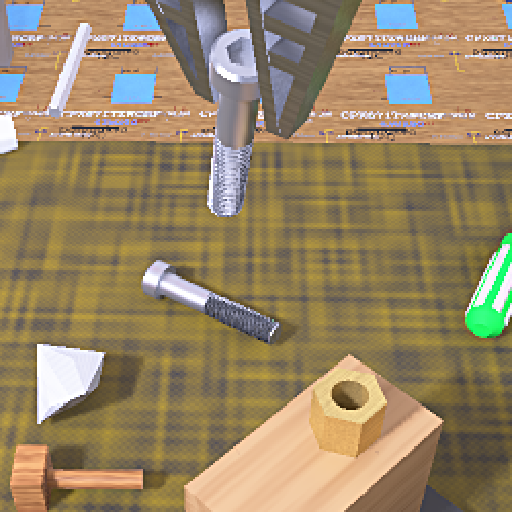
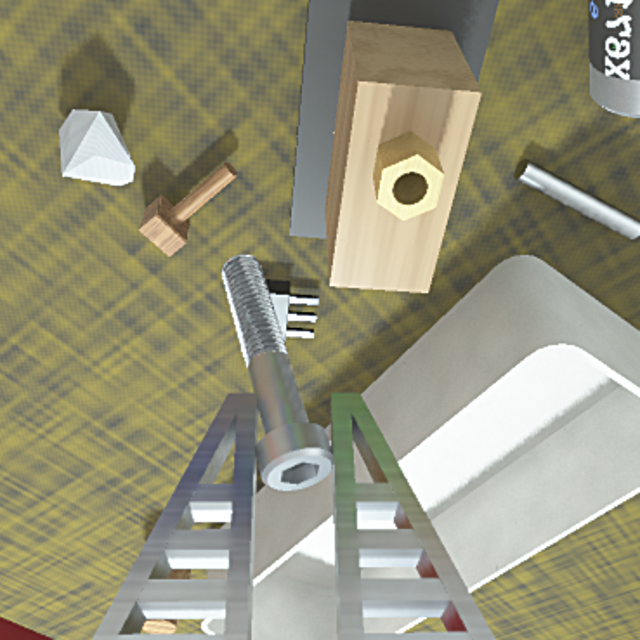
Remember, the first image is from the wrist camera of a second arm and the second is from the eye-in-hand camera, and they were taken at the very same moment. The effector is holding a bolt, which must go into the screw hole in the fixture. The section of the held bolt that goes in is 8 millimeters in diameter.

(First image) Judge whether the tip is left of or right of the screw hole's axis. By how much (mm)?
30.7 mm left
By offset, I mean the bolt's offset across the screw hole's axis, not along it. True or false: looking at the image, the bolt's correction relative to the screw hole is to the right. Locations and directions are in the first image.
True
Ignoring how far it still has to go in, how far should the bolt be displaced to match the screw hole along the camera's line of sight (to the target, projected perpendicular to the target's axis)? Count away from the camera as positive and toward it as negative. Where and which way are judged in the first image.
-22.9 mm
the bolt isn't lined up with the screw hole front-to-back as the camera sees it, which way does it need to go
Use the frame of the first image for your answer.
forward, toward the camera
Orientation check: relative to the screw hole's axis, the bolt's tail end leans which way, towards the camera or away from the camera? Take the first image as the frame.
towards
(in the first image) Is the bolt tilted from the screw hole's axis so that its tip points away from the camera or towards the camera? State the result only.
away
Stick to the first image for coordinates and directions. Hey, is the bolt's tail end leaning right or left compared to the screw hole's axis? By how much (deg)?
6° right
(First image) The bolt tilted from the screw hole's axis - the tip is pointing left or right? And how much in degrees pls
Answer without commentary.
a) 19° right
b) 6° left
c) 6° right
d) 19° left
b
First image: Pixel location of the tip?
[225, 203]
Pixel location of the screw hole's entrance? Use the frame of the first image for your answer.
[349, 394]
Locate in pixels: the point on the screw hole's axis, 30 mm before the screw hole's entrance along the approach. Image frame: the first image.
[363, 303]
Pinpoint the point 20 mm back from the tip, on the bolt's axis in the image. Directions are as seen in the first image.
[232, 148]
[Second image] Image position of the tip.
[241, 267]
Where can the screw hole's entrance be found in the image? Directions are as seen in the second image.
[410, 188]
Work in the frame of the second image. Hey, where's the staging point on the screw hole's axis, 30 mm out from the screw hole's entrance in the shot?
[427, 259]
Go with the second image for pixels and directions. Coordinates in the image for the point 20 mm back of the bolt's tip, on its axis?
[262, 342]
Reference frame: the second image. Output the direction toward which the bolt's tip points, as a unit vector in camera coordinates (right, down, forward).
[-0.25, -0.81, 0.54]
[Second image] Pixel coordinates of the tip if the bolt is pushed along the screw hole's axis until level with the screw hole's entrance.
[249, 184]
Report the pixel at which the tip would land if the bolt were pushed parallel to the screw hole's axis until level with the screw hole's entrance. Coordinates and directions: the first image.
[224, 312]
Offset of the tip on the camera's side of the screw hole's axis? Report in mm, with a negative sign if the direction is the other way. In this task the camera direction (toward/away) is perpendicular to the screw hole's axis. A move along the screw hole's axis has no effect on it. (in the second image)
5.1
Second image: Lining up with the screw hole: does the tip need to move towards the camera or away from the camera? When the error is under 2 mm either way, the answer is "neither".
away
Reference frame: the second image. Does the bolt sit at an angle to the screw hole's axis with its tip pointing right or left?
left
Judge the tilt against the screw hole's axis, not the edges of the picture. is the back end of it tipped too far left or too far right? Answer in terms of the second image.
right
